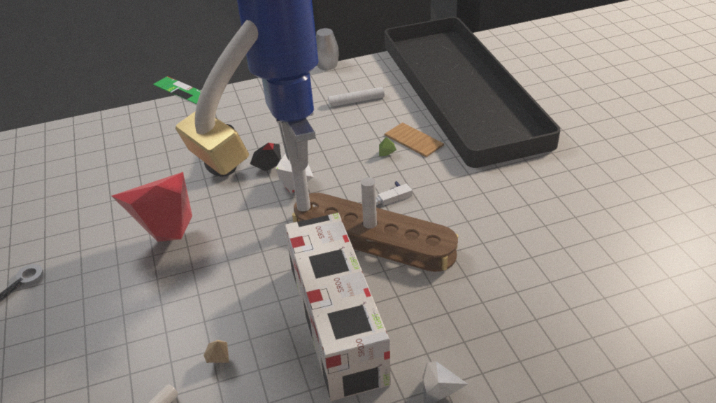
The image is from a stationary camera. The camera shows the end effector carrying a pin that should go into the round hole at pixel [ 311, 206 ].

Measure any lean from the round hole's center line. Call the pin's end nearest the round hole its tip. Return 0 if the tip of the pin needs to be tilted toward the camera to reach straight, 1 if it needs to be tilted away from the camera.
1
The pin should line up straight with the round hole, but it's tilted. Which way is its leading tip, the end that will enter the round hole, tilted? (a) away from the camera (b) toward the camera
b
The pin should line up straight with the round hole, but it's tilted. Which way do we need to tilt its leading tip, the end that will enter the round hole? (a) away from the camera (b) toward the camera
a
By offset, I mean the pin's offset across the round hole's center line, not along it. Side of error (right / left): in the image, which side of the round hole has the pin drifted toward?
Left
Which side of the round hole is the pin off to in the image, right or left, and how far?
Left, 6.3 mm
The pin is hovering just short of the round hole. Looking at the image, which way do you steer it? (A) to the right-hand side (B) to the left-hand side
A
